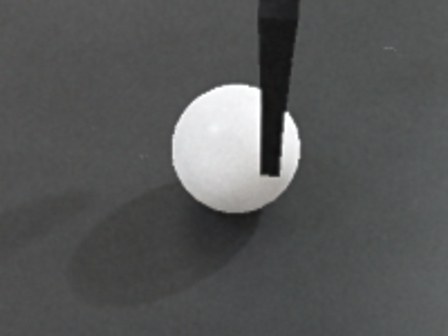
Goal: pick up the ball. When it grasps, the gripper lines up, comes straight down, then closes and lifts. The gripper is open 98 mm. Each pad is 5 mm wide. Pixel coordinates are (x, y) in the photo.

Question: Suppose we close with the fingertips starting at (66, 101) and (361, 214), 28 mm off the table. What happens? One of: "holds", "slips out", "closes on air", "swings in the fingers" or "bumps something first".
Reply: slips out
